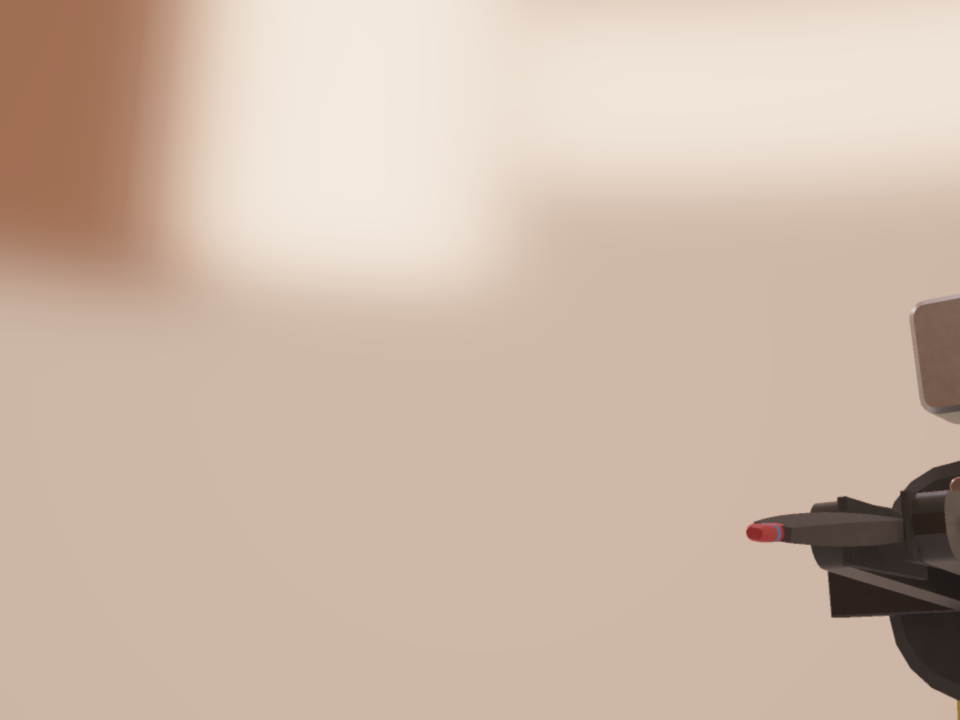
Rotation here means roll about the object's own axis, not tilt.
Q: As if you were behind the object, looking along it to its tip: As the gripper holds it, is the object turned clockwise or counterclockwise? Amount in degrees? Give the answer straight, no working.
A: Counterclockwise, 13.1 deg
